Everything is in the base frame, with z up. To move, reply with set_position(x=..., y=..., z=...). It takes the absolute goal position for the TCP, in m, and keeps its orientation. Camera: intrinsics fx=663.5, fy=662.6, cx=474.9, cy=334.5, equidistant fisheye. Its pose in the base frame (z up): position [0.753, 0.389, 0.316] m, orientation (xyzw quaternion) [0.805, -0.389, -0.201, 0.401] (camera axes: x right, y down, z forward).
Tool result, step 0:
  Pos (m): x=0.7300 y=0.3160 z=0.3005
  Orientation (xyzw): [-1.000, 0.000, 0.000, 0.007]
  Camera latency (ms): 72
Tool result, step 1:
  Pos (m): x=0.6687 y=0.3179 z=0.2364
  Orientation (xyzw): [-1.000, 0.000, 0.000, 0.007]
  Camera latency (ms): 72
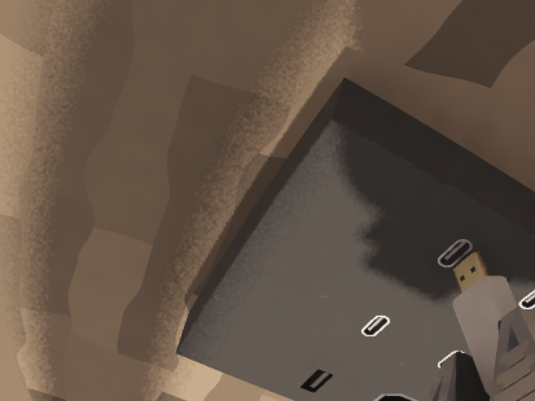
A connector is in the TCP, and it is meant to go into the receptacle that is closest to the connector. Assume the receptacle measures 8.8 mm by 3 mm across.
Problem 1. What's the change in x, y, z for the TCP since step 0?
x=-0.0613 y=0.0019 z=-0.0641

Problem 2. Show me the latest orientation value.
[-1.000, 0.000, 0.000, 0.007]

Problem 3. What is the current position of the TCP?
x=0.6687 y=0.3179 z=0.2364
